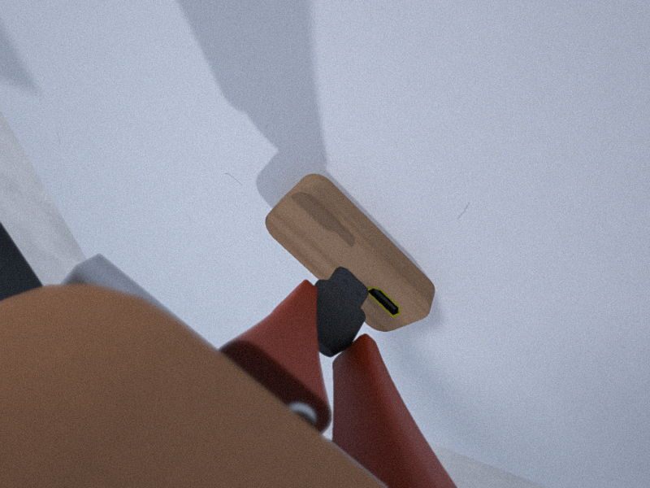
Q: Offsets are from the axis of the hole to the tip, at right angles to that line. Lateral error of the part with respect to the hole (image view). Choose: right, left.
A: Left
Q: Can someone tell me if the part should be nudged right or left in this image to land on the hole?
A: It should be nudged right.
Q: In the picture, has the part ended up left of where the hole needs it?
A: Yes
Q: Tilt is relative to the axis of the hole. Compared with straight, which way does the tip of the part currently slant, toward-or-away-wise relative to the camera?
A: Toward the camera
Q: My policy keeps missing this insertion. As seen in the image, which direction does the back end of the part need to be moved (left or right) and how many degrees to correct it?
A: Right, 6 degrees
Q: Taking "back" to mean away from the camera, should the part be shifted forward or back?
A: back
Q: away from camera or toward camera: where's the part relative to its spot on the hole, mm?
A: toward camera, 16.3 mm
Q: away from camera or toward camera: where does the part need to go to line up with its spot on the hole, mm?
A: away from camera, 16.3 mm
